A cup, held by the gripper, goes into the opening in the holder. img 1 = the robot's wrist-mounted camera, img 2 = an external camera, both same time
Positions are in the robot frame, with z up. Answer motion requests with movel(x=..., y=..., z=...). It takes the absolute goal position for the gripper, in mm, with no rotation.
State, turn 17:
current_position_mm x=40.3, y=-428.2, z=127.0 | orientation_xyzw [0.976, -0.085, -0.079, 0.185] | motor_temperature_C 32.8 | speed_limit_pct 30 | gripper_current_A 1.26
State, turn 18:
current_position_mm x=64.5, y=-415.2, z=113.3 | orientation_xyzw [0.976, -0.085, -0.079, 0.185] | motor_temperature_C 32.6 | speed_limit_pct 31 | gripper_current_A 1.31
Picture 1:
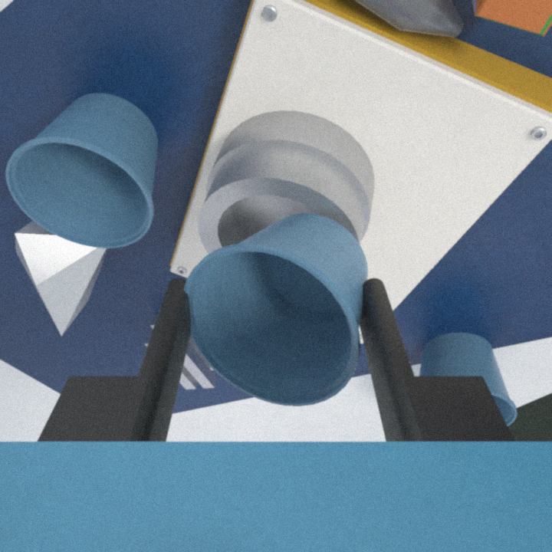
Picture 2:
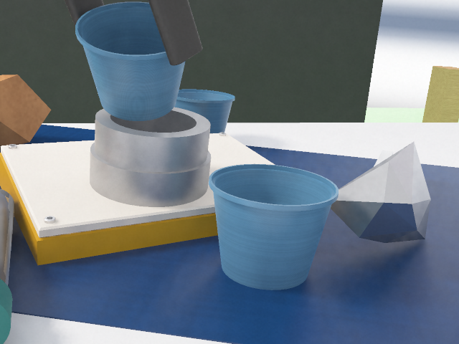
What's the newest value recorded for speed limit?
31%
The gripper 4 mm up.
movel(x=64.5, y=-415.2, z=117.3)
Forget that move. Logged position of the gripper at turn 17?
x=40.3, y=-428.2, z=127.0
